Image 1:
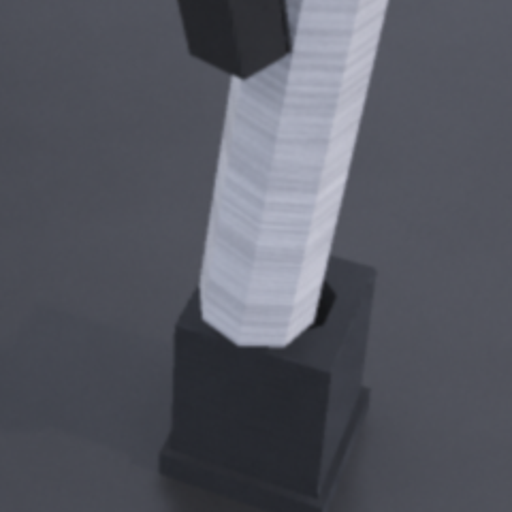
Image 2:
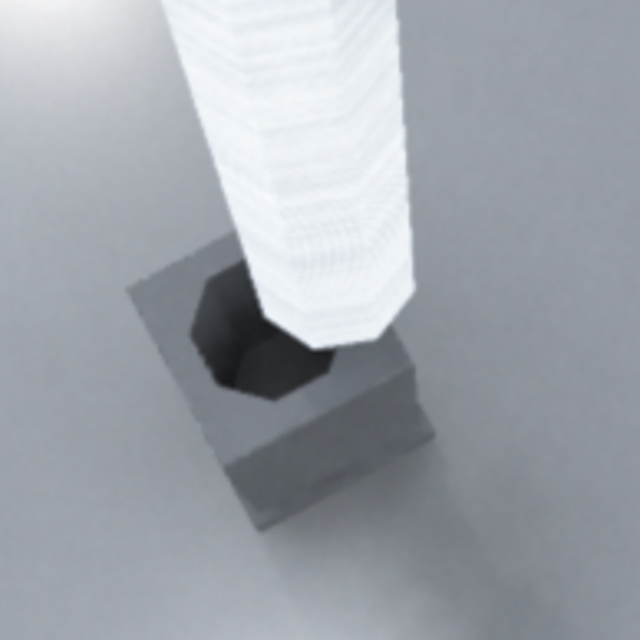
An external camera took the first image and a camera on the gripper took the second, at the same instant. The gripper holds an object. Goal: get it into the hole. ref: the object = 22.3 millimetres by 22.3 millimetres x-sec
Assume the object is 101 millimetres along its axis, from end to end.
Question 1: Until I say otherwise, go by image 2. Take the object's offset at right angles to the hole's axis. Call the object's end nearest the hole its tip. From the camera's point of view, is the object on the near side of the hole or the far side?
The far side.
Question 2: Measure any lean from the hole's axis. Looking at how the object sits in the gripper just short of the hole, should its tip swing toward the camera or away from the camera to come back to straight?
Its tip should swing 5.9° away from the camera.
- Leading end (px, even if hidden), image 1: (255, 306)
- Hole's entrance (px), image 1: (277, 294)
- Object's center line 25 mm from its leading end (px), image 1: (271, 220)
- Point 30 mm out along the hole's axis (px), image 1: (286, 186)
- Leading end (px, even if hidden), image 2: (335, 278)
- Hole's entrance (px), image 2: (267, 325)
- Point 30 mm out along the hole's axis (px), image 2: (236, 252)
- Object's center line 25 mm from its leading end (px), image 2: (319, 191)
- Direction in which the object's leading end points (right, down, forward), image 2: [0.09, 0.27, 0.96]
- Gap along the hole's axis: 7.0 mm
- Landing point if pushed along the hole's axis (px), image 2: (339, 294)
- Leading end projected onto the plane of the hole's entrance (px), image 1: (253, 330)
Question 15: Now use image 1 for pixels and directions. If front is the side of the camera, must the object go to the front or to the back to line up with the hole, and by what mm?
To the back, 11.3 mm.
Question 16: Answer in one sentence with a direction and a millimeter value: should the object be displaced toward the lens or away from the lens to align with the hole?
It should be displaced 11.3 mm away from the lens.
